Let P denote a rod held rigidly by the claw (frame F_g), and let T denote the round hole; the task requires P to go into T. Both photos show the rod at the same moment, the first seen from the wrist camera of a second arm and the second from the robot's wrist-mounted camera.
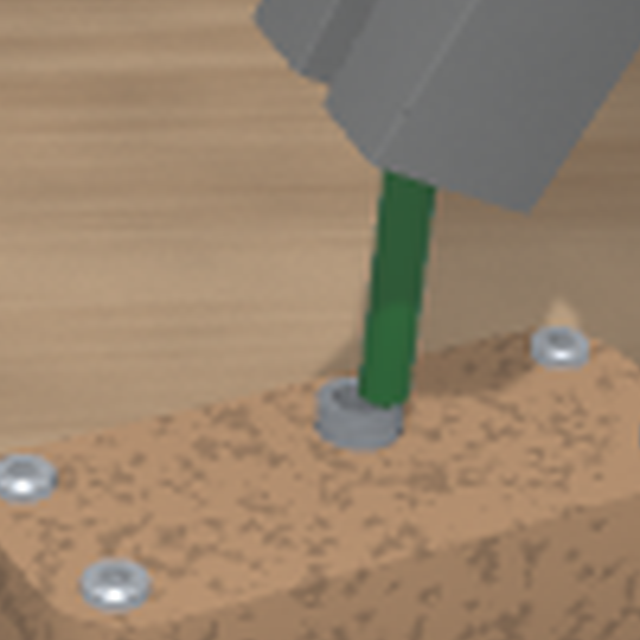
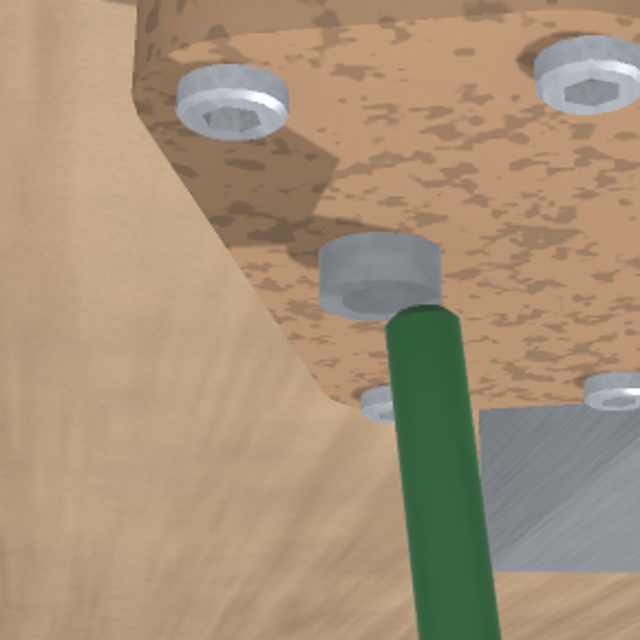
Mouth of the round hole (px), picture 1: (360, 397)
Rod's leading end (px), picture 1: (383, 397)
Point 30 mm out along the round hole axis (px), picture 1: (381, 78)
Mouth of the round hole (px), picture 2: (380, 301)
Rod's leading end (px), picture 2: (420, 313)
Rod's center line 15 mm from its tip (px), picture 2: (450, 560)
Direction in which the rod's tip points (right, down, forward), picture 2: [-0.13, -0.90, 0.43]
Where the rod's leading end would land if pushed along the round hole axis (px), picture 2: (420, 294)
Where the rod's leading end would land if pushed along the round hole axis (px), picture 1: (382, 409)

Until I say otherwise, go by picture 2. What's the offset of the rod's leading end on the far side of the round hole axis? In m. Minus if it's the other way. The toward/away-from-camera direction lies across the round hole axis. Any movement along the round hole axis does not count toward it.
-0.0011

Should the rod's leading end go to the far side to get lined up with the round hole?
Yes

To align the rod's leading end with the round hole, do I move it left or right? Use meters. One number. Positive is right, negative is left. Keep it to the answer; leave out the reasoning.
-0.0025

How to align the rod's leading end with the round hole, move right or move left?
Left

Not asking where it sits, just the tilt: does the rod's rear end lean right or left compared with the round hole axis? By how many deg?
Right, 5.5°

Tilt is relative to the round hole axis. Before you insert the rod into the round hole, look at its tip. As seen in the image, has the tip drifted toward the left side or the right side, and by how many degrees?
The left side, 5.5 degrees
